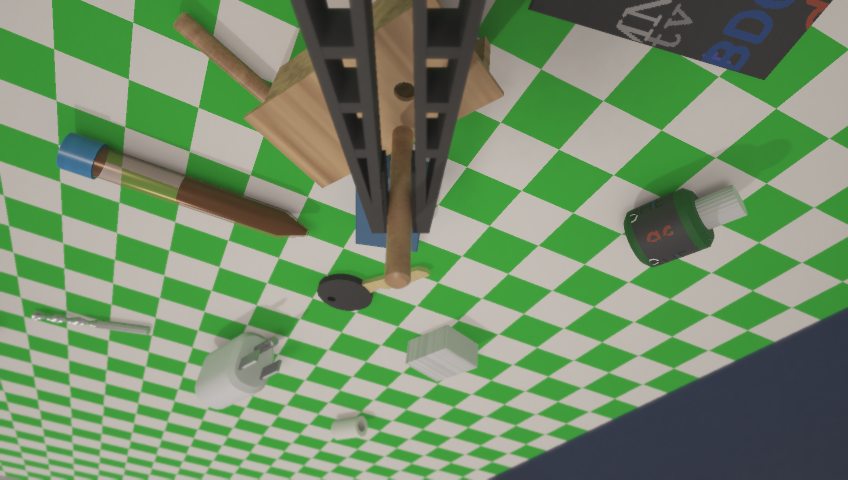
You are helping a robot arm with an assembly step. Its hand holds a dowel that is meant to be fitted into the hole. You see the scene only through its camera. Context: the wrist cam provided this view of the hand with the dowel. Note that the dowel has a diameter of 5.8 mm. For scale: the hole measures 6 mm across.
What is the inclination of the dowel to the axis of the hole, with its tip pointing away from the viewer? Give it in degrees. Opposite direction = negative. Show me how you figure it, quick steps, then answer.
Tip at [402, 132]
50 mm back along its center line: [397, 280]
If it were straight, that would be at [374, 280]
The difference has a component of 2.4 px toward the viewer
At about 2.65 px/mm, that's 2.4 / 2.65 = 0.9 mm
Its rear end leans asin(0.9 / 50) = 1° that way, so its tip points away from the viewer
Final answer: 1
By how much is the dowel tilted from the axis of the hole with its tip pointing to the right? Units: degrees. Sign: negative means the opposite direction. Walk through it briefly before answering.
Tip at [402, 132]
50 mm back along its center line: [397, 280]
If it were straight, that would be at [374, 280]
The difference has a component of 22.4 px to the right
At about 4.6 px/mm, that's 22.4 / 4.6 = 4.9 mm
Its rear end leans asin(4.9 / 50) = 6° that way, so its tip points to the left
Final answer: -6
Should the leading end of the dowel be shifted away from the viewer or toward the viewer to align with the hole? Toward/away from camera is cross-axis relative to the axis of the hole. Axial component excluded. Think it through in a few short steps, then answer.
Tip at [402, 132], hole at [405, 92]
Gap along the axis ≈ 2.1 mm
Pushed straight in, it lands at [403, 127]
Its miss has a component of 34.7 px away from the viewer
Scale that way ≈ 3.0 px/mm
Offset = 34.7 / 3.0 = 11.6 mm
Final answer: toward
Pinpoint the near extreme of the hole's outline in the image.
[406, 82]
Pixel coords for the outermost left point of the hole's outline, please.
[393, 89]
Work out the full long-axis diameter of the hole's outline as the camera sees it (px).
23
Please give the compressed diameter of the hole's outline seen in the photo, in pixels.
19
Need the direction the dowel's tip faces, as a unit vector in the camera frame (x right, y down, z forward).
[0.00, -0.77, 0.64]
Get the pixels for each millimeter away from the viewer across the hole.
3.2
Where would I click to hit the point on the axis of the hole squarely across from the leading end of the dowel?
[404, 96]
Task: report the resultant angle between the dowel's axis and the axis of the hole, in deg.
6
